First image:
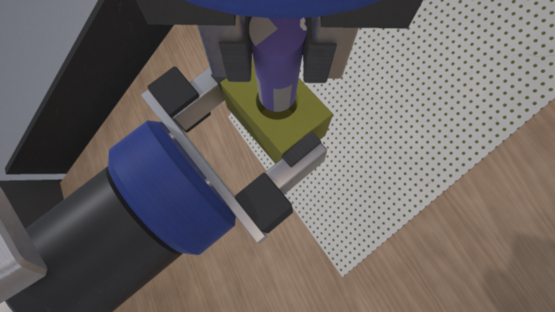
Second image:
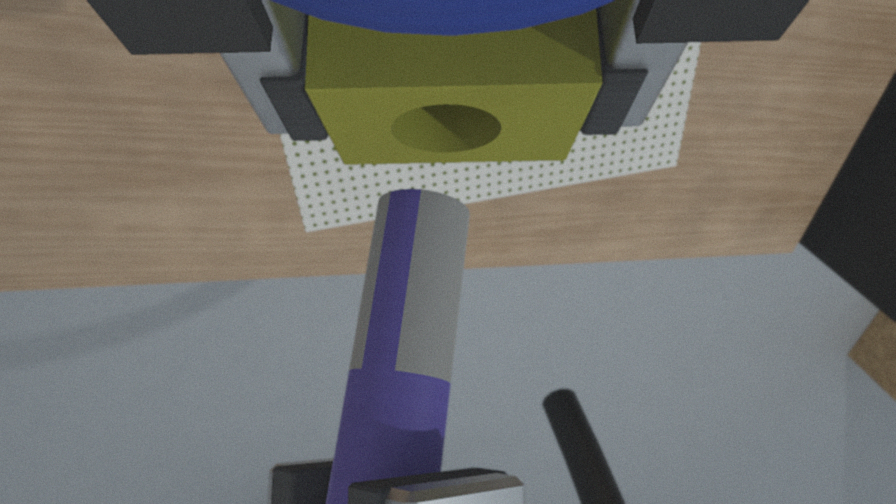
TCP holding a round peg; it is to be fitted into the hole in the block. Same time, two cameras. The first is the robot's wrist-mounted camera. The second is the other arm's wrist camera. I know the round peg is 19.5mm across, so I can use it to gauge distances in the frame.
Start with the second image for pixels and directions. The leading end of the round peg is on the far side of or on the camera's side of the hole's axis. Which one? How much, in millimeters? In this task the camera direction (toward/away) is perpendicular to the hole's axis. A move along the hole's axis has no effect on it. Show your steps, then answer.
The second image: leading end at [423, 209], hole at [446, 130]
The first image: leading end at [277, 93], hole at [277, 100]
Let g be the gap along the axis, d the offset away from the second image's camera, and s the offset to the right in the second image
s ≈ -5.0 mm
In the second image it looks 16.2 mm out along the axis: 0.9 g + 0.43 d + 0.01 s = 16.2
In the first image it looks 0.0 mm across the axis (right is positive): 0.78 d - 0.62 s = 0.0
Solving: g = 20.0 mm, d = -4.0 mm
So: 4.0 mm to the camera's side

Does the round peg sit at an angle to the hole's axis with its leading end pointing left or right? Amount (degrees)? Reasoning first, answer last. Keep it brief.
Leading end at [423, 209]
50 mm back along its center line: [388, 460]
If it were straight, that would be at [424, 460]
The difference has a component of 35.1 px left
At about 5.39 px/mm, that's 35.1 / 5.39 = 6.5 mm
Its rear end leans asin(6.5 / 50) = 7° that way, so its leading end points right
So: 7 degrees right

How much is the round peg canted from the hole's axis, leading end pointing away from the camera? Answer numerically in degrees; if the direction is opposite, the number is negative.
+6
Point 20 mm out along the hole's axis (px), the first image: [277, 82]
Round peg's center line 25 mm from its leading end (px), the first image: [277, 76]
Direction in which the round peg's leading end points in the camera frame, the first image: [0.00, 0.16, 0.99]
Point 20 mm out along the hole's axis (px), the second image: [447, 215]
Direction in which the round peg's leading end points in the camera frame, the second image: [0.11, -0.93, 0.34]
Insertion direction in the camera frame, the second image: [-0.01, -0.97, 0.24]
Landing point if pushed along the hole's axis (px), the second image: [423, 122]
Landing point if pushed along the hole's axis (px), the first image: [277, 110]

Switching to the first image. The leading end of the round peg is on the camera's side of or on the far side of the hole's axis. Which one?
Camera's side

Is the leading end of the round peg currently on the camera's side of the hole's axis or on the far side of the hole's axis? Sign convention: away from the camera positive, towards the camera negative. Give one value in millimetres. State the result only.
-6.4

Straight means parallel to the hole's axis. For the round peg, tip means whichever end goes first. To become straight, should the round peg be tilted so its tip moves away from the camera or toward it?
It should be tilted so its tip moves toward the camera.

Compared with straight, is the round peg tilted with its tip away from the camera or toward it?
It's tilted with its tip away from the camera.
